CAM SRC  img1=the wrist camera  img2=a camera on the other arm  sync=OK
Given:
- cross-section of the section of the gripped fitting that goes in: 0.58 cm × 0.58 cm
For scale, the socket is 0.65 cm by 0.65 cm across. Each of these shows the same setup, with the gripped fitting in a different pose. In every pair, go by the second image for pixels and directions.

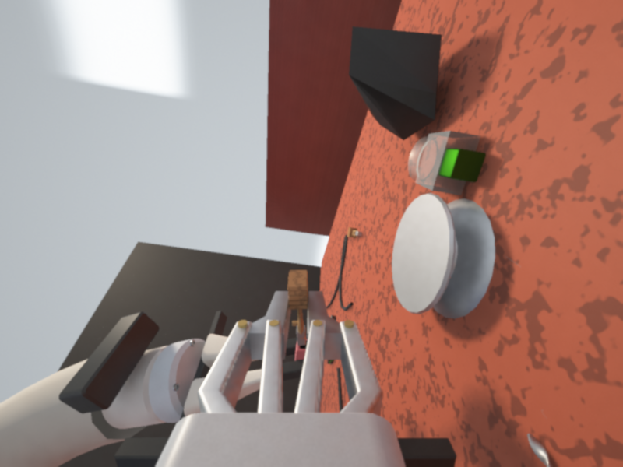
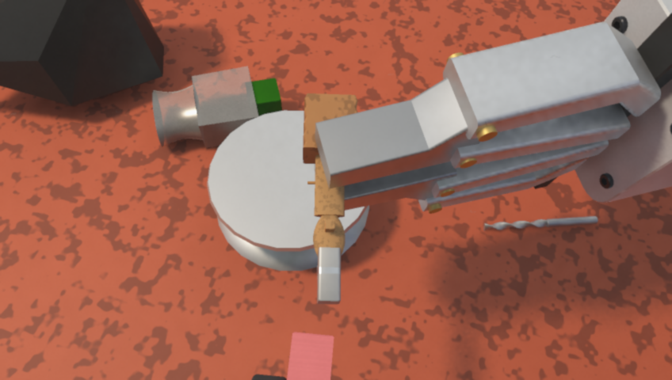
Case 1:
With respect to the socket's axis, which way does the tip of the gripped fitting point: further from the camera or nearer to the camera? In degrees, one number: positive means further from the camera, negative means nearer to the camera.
7
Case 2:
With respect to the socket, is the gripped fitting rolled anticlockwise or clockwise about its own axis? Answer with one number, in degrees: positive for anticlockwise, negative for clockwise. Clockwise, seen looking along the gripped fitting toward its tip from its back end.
0
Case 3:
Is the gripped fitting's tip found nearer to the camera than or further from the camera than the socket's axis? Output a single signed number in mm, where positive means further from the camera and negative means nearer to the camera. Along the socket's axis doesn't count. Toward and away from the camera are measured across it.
-2
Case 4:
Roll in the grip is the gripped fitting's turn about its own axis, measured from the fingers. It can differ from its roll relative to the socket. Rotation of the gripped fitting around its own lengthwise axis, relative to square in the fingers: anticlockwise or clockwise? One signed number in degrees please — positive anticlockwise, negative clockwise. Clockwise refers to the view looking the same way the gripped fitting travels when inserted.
0
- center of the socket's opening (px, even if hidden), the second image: (312,337)
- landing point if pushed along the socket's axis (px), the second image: (325,337)
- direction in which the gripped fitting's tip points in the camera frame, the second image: [0.00, 0.93, -0.36]
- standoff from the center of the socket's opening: 9 mm

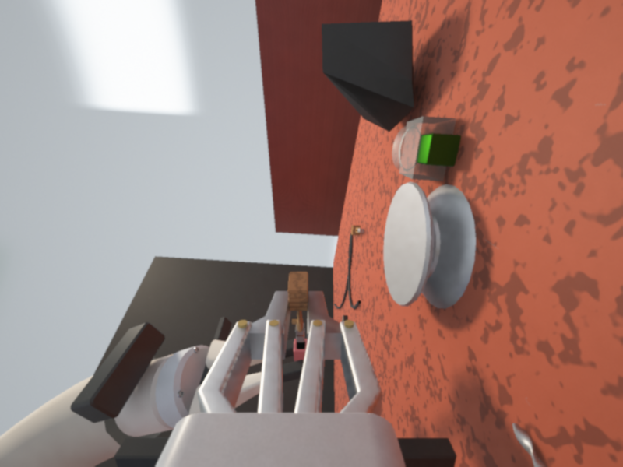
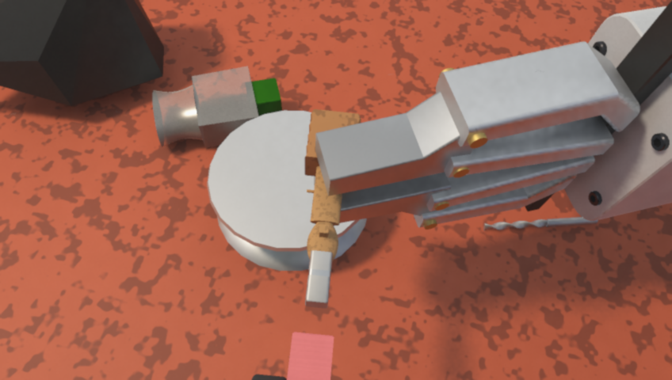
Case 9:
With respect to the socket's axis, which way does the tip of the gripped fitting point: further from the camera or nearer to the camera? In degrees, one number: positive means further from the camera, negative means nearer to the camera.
0
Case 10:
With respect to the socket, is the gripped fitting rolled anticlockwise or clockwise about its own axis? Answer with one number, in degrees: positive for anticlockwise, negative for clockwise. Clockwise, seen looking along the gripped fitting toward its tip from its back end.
0
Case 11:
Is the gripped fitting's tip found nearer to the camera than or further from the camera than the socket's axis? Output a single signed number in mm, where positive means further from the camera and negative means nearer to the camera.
0
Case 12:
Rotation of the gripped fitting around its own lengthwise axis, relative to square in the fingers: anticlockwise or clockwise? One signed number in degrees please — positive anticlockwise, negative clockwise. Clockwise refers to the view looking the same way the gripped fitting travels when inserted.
0
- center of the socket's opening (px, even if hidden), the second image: (312,337)
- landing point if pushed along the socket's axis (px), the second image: (312,337)
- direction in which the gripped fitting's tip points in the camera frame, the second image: [-0.08, 0.88, -0.47]
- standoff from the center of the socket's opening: 8 mm

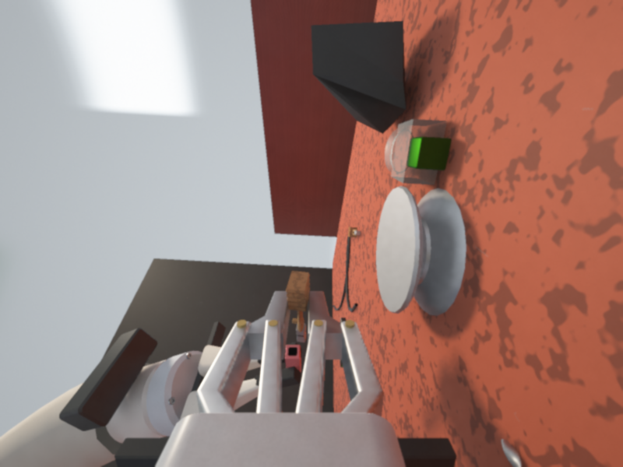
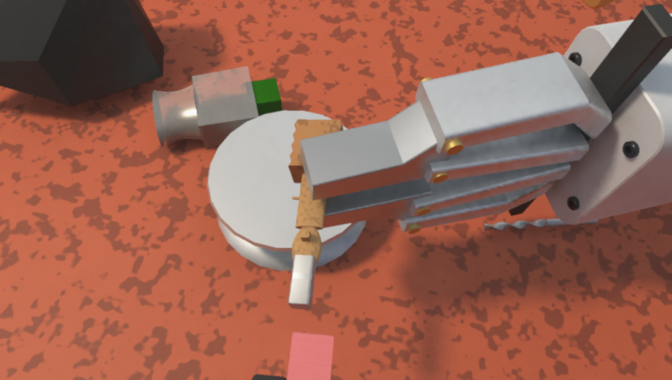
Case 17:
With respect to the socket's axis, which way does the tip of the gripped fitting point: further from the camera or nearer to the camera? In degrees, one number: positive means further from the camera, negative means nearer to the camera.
0
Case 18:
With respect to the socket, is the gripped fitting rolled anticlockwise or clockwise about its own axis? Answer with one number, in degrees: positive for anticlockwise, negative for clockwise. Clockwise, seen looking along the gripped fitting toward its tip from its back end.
-9
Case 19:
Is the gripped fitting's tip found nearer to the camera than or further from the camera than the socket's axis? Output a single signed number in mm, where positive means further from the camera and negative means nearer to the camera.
6
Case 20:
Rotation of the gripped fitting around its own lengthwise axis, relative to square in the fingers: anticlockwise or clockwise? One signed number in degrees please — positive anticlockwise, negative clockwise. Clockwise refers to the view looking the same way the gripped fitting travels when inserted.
-9
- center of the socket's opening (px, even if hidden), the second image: (312,337)
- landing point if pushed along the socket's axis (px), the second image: (295,341)
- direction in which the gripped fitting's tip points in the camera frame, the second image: [-0.08, 0.88, -0.46]
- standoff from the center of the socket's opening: 9 mm

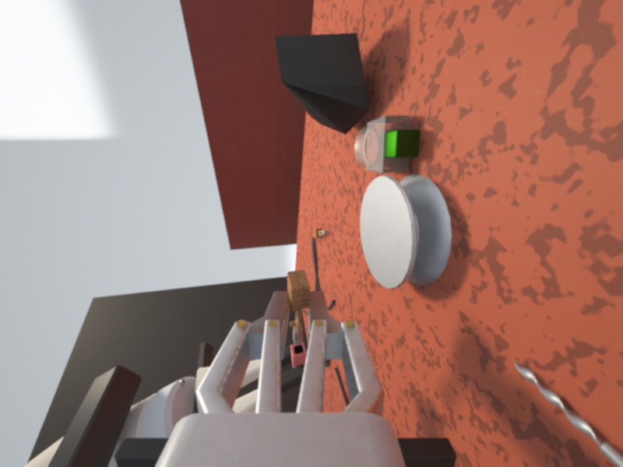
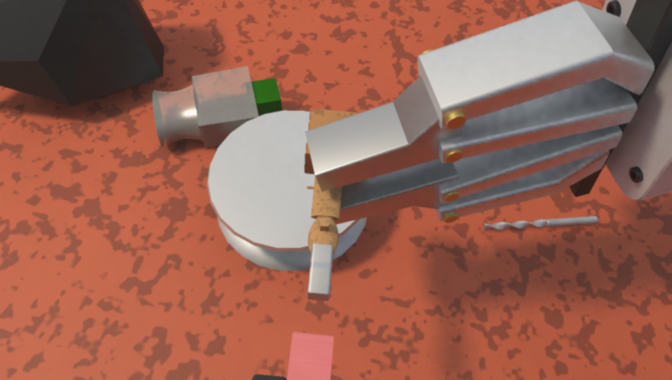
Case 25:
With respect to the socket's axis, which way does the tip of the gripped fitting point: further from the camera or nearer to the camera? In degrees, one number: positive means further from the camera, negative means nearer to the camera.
-3
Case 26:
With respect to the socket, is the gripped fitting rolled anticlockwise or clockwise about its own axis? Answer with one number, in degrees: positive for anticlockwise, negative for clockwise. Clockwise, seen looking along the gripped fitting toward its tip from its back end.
0
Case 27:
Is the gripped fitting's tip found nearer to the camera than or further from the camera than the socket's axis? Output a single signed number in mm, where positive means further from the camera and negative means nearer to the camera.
0
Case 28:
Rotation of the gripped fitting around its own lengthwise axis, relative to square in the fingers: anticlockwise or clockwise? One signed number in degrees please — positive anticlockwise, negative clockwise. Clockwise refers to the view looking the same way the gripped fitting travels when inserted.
14
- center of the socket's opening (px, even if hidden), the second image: (312,337)
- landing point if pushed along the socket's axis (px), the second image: (314,337)
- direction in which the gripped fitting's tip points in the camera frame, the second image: [-0.07, 0.86, -0.51]
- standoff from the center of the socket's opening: 10 mm
